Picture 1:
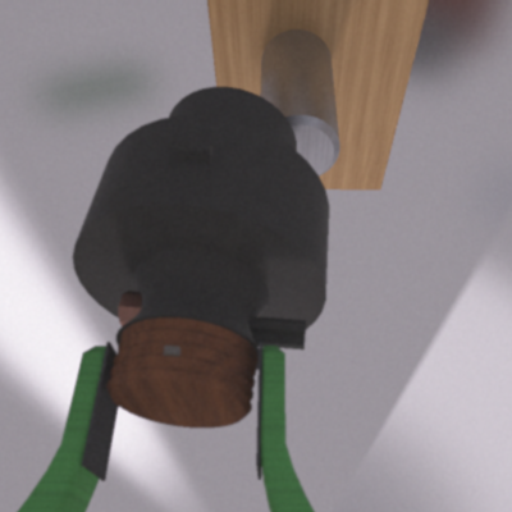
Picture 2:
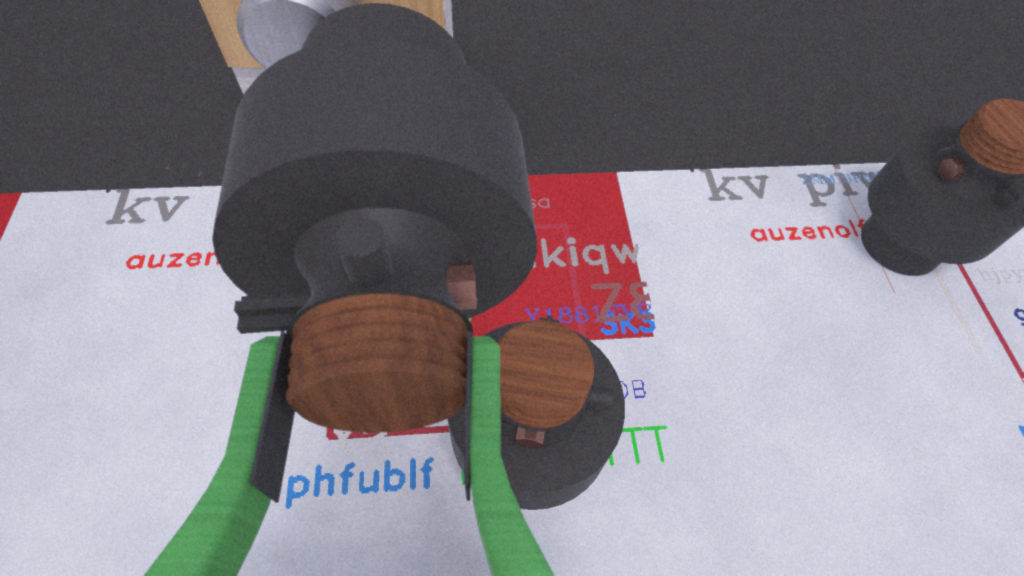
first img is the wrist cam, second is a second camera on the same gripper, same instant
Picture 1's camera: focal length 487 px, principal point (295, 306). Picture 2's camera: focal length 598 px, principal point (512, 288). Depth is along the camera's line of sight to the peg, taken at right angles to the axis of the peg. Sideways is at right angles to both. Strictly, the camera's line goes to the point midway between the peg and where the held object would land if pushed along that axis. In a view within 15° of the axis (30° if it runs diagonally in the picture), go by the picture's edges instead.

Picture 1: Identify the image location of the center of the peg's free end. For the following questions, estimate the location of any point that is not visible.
(299, 154)

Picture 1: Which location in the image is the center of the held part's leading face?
(232, 145)

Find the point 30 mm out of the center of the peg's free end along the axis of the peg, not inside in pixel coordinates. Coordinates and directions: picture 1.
(302, 240)

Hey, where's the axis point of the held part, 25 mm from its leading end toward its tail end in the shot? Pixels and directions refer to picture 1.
(217, 218)

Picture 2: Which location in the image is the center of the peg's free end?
(294, 43)

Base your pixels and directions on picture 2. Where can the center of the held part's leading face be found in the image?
(386, 78)

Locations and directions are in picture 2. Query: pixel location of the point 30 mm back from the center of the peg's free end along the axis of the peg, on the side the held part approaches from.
(264, 155)

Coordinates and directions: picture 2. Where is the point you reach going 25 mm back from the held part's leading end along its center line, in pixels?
(384, 169)

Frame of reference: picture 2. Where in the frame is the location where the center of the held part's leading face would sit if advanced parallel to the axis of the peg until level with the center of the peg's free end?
(387, 67)

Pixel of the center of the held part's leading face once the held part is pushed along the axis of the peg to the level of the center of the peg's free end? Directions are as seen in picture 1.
(232, 137)

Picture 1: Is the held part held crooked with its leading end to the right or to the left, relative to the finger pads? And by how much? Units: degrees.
5° right

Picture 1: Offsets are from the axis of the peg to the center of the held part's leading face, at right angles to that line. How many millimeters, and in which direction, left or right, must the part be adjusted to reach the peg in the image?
17.7 mm, right

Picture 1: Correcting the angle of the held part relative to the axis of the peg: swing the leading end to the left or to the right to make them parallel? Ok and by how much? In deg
5° left

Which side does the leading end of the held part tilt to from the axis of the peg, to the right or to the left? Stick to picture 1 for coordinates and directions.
Right

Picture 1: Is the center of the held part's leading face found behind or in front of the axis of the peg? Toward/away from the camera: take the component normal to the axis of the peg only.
In front
